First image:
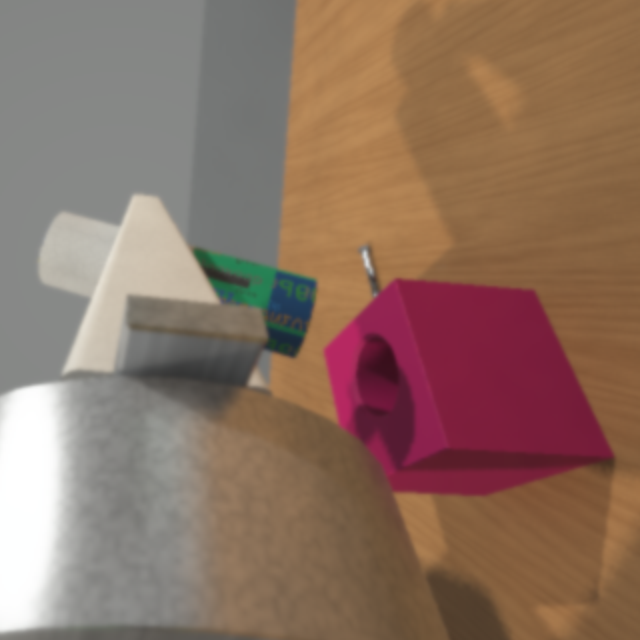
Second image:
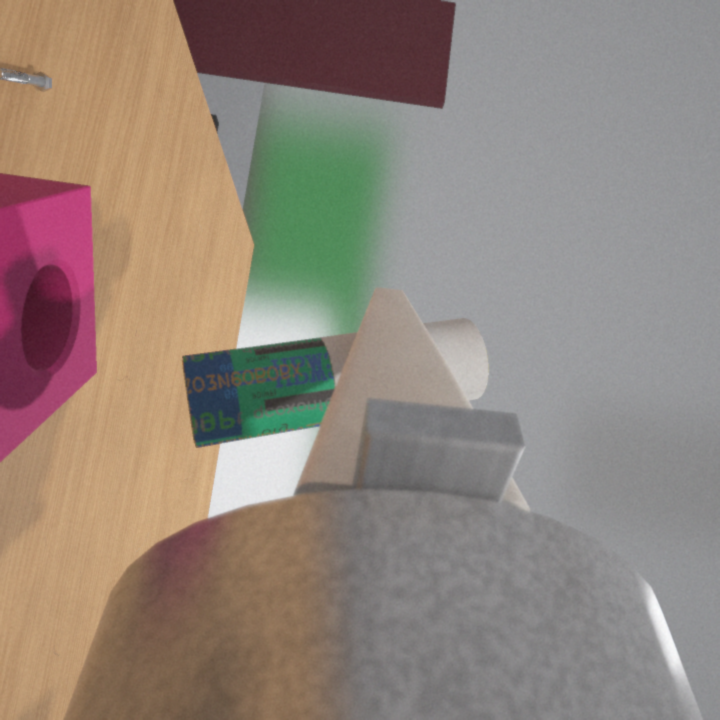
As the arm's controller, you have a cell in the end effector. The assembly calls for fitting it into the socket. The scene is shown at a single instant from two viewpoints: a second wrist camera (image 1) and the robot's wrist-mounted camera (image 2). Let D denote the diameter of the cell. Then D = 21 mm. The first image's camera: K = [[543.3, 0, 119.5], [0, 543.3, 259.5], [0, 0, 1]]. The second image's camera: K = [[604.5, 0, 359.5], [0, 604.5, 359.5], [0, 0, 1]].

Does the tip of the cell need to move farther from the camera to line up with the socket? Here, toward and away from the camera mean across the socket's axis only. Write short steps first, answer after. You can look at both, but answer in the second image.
The second image: tip at (187, 402), socket at (53, 318)
The first image: tip at (306, 318), socket at (372, 376)
Let g be the gap along the axis, d the offset away from the second image's camera, and s the offset downward in the second image
s ≈ 13.8 mm
In the second image it looks 28.8 mm out along the axis: 0.9 g + 0.43 d - 0.02 s = 28.8
In the first image it looks -13.1 mm across the axis (down is positive): -1.0 d + 0.02 s = -13.1
Solving: g = 25.9 mm, d = 13.4 mm
Answer: no

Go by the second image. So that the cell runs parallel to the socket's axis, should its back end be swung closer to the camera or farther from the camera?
closer

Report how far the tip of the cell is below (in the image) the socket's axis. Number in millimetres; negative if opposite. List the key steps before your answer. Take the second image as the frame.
Tip at (187, 402), socket at (53, 318)
Gap along the axis ≈ 25.9 mm
Pushed straight in, it lands at (72, 386)
Its miss has a component of 65.1 px down in the image
Scale that way ≈ 4.7 px/mm
Offset = 65.1 / 4.7 = 13.9 mm
Answer: 13.9

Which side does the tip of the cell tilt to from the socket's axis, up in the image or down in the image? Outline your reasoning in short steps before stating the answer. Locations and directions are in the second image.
Tip at (187, 402)
50 mm back along its center line: (396, 369)
If it were straight, that would be at (407, 431)
The difference has a component of 59.0 px up in the image
At about 4.23 px/mm, that's 59.0 / 4.23 = 13.9 mm
Its back end leans asin(13.9 / 50) = 16° that way, so its tip points down in the image
Answer: down
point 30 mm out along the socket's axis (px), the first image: (268, 369)
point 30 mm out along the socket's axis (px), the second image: (201, 338)
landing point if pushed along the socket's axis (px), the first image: (402, 326)
